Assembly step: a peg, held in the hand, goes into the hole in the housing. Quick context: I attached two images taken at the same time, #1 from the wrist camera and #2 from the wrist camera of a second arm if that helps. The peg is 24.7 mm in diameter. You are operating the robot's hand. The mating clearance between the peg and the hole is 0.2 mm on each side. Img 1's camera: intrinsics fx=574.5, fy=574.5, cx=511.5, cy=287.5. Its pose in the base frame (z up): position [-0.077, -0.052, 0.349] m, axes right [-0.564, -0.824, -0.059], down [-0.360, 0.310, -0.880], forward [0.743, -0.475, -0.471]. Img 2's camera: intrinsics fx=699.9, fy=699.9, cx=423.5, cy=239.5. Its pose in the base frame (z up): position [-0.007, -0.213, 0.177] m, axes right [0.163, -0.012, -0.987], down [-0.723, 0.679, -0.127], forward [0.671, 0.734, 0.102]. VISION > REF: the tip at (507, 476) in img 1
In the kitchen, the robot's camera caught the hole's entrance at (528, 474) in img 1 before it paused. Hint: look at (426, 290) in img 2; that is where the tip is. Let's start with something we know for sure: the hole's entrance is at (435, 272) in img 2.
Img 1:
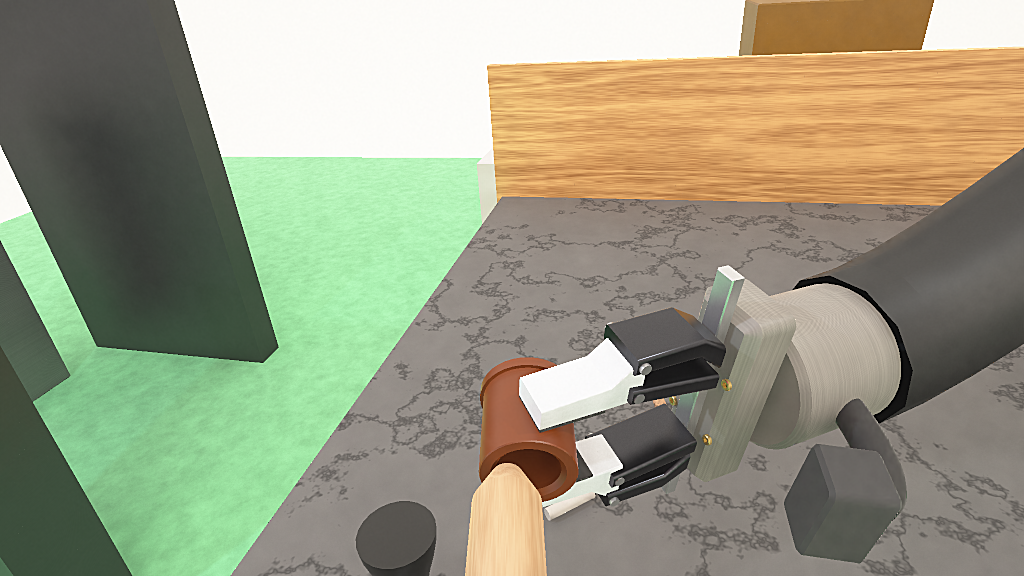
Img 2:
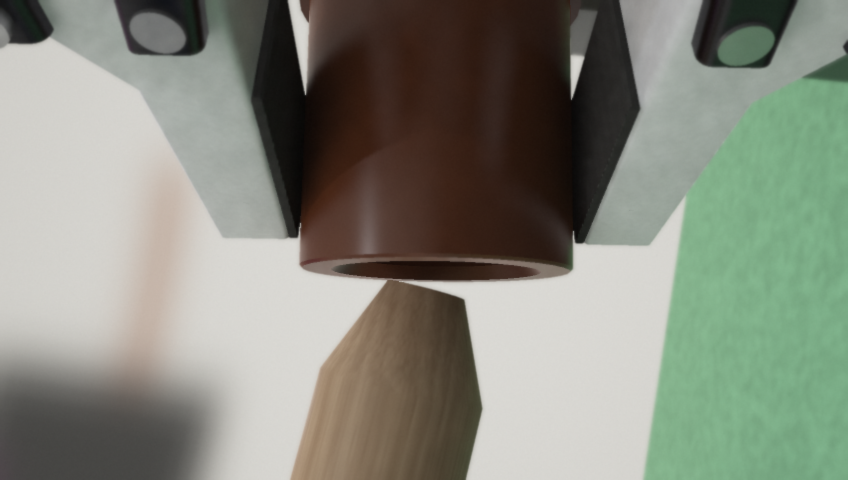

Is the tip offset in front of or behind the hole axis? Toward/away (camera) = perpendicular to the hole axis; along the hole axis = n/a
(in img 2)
Behind
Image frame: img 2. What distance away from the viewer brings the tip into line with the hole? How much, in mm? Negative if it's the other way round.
-8.0
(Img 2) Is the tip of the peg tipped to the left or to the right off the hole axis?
Right
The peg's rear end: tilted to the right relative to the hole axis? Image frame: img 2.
No
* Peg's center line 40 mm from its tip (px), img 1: (506, 564)
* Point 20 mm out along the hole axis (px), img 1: (529, 522)
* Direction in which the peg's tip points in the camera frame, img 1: [0.00, -0.38, 0.93]
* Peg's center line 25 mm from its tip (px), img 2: (384, 456)
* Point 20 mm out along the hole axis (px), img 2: (433, 418)
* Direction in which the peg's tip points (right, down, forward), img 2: [0.24, -0.96, 0.13]
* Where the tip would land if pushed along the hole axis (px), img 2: (426, 276)
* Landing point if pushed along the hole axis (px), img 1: (507, 471)
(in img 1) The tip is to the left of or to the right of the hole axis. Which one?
Left
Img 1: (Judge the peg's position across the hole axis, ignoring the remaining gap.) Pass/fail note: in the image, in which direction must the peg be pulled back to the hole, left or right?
Right
